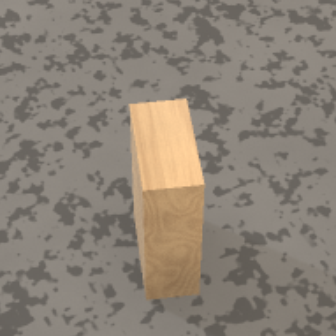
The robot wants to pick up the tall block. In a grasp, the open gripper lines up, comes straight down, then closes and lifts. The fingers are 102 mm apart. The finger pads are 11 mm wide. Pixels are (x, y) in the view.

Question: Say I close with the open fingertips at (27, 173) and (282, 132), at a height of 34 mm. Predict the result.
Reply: It's held firmly, and lifts cleanly.
